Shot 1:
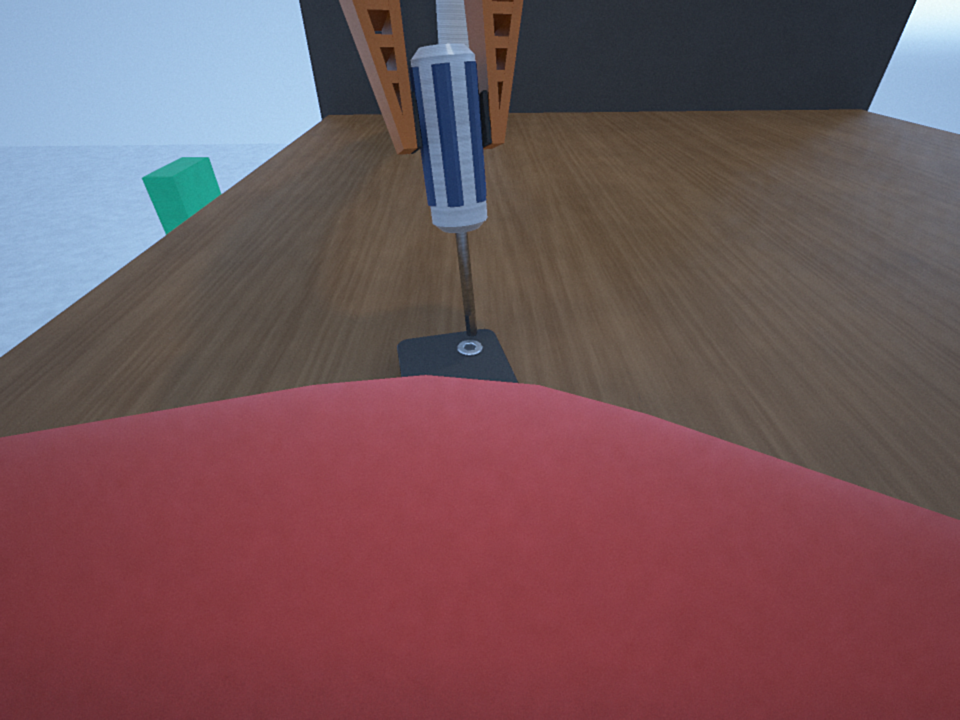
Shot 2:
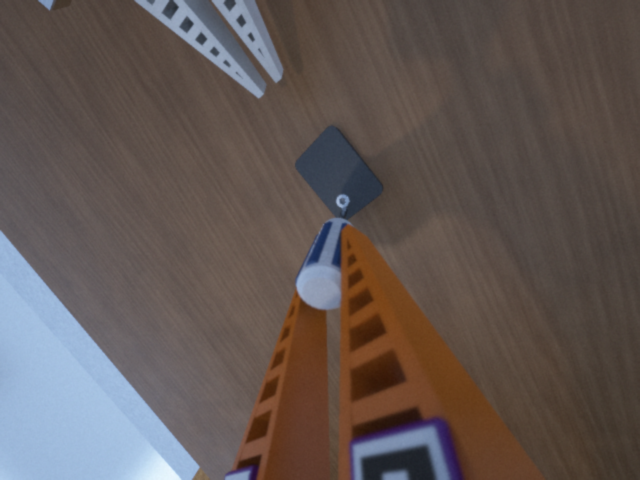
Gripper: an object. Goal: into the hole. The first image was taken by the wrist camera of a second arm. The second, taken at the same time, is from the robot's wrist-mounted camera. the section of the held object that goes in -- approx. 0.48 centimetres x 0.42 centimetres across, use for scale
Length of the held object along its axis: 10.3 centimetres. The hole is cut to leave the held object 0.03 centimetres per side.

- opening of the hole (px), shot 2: [342, 201]
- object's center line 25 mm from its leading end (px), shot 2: [341, 220]
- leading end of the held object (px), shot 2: [344, 209]
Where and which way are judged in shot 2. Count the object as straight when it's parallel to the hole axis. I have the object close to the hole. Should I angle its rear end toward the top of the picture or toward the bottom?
Top
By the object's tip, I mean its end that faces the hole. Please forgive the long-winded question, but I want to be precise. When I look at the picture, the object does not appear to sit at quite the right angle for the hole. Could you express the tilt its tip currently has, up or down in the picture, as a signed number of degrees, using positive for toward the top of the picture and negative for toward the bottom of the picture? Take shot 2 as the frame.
+4°
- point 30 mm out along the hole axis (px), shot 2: [332, 210]
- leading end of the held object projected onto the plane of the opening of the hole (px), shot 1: [472, 337]
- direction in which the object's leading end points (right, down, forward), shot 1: [0.09, 0.86, 0.50]
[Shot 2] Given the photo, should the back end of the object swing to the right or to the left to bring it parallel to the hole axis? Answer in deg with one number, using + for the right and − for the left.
-7
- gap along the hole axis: 0.002 m
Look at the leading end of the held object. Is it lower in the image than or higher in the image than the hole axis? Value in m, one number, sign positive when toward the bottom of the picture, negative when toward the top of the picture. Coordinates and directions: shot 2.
0.006
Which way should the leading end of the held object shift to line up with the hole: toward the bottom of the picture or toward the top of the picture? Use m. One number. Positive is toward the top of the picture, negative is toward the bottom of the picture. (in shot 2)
0.006
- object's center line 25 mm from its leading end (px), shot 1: [466, 279]
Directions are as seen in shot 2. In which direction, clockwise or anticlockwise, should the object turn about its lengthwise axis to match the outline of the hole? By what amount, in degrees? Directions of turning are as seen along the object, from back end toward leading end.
Hard to tell from this view: somewhere between 31° clockwise and 2° clockwise. I'd look again from closer, or from another side.
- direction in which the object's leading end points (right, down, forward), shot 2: [0.18, -0.42, 0.89]
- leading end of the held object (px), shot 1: [472, 334]
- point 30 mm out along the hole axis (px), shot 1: [468, 282]
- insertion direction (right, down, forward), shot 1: [0.01, 0.80, 0.60]
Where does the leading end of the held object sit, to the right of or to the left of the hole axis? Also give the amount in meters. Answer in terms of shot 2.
right, 0.002 m
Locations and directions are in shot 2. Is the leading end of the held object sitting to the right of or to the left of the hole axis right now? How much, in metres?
right, 0.002 m
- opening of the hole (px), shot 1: [469, 346]
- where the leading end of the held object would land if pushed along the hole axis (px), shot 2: [345, 209]
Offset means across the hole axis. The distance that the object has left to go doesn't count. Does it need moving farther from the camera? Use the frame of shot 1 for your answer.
No.
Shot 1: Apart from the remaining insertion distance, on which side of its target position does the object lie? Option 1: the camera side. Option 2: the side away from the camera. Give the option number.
2
